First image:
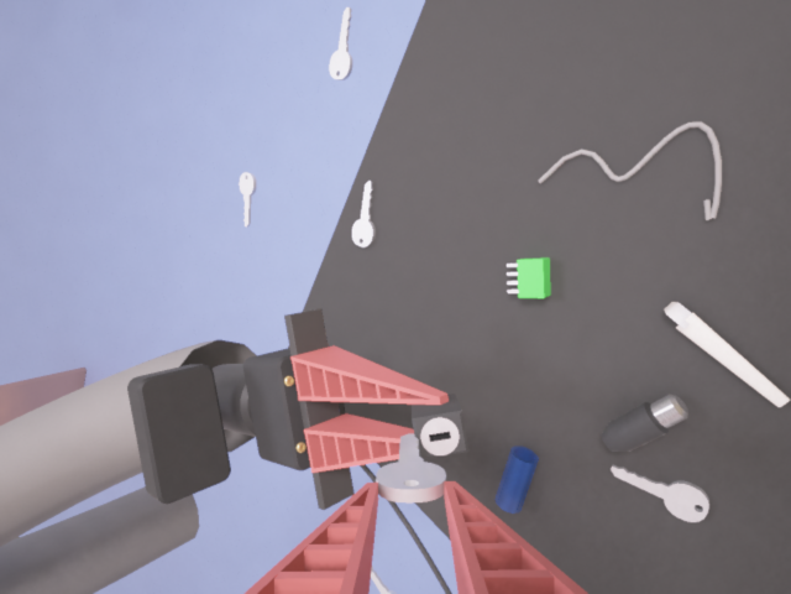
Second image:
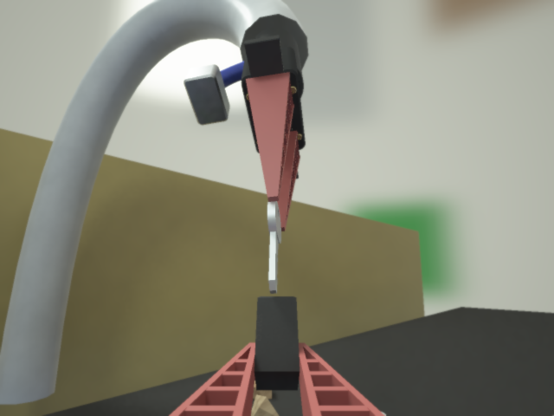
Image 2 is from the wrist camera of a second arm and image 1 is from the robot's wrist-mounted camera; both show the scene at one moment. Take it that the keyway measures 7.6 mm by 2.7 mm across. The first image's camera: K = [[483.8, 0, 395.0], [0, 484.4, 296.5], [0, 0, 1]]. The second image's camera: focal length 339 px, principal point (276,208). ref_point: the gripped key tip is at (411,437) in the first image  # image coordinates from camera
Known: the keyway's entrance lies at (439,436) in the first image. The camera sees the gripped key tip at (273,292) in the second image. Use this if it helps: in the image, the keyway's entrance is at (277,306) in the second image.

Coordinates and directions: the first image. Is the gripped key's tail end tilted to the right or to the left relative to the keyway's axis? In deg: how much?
0°
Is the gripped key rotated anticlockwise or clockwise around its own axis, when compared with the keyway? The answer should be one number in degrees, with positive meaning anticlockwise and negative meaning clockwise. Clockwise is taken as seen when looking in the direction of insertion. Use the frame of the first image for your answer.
-9
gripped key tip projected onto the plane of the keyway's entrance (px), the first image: (411,436)
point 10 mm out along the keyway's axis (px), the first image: (441,446)
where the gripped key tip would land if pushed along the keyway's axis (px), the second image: (273,293)
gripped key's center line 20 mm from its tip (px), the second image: (274,250)
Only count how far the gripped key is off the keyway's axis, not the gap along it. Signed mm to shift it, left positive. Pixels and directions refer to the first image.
-10 mm
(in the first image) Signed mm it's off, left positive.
10 mm
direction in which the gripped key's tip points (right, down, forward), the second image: [-0.01, 0.70, -0.71]
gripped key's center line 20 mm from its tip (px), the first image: (411,458)
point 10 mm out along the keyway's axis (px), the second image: (277,285)
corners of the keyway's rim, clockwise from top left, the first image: (428,434), (450,431), (451,438), (429,442)
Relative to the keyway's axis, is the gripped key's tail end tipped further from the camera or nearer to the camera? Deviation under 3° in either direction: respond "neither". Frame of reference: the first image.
neither
